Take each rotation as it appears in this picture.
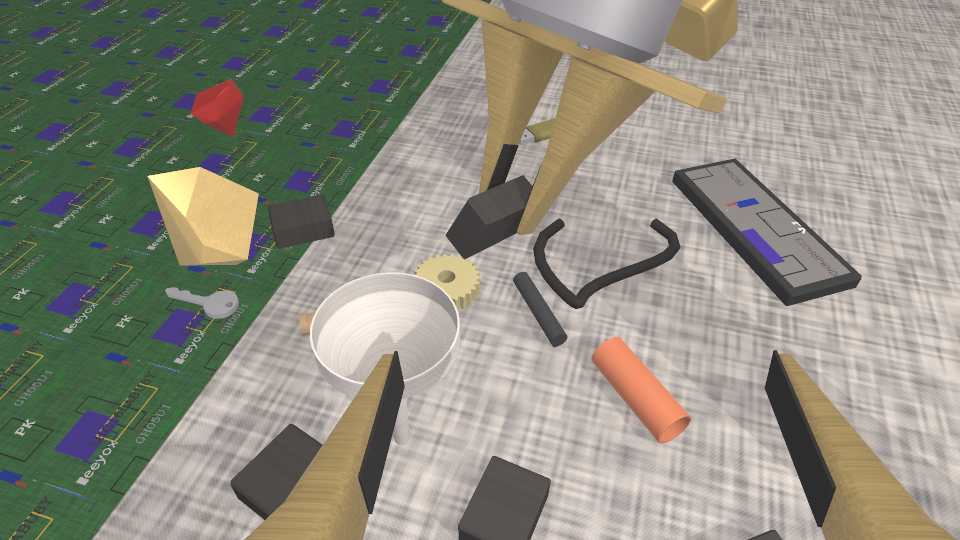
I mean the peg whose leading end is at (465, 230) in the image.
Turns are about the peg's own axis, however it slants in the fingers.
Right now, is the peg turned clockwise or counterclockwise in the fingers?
clockwise
